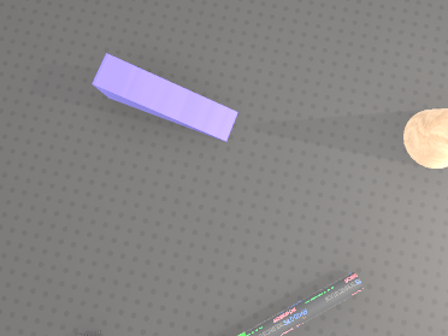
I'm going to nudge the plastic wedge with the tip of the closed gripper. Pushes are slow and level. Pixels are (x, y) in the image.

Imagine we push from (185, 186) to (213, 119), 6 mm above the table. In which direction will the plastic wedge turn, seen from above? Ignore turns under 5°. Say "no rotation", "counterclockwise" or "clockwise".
counterclockwise
